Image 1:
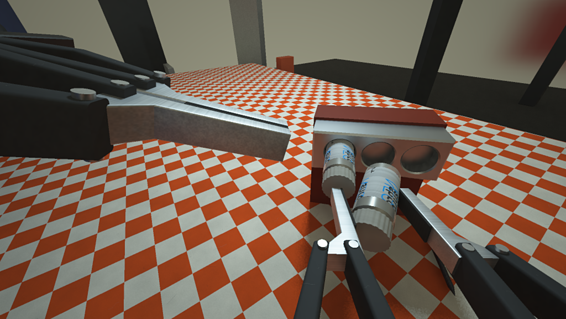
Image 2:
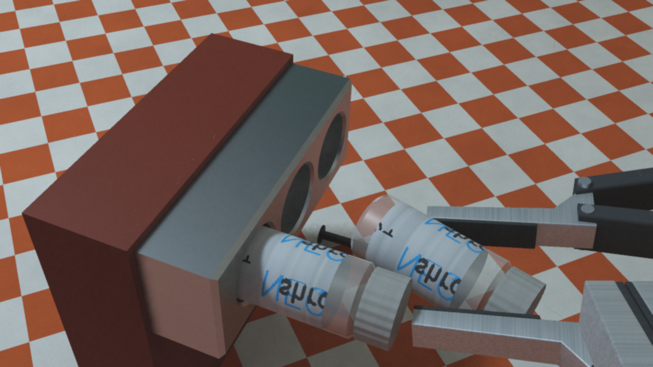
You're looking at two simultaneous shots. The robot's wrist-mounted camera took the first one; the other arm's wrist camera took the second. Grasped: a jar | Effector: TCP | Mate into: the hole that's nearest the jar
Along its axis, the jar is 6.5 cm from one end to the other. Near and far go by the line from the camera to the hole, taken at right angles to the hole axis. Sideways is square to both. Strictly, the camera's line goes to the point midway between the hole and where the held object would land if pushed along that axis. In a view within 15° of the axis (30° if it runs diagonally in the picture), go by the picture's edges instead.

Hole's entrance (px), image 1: [378, 156]
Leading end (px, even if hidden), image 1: [382, 175]
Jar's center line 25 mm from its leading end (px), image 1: [377, 194]
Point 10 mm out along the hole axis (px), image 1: [379, 162]
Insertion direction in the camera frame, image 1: [0.24, -0.54, 0.80]
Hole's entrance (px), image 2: [298, 200]
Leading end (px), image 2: [368, 223]
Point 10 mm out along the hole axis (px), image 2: [322, 208]
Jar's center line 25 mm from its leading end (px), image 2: [425, 256]
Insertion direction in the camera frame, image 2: [-0.92, -0.29, 0.26]
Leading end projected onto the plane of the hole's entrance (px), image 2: [298, 200]
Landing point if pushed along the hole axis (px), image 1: [378, 156]
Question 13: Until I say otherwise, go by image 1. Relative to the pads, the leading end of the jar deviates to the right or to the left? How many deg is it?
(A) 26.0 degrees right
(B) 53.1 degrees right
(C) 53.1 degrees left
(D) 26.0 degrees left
A
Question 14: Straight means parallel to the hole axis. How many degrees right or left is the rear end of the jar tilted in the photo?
14.5° left.
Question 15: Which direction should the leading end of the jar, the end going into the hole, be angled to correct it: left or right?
left
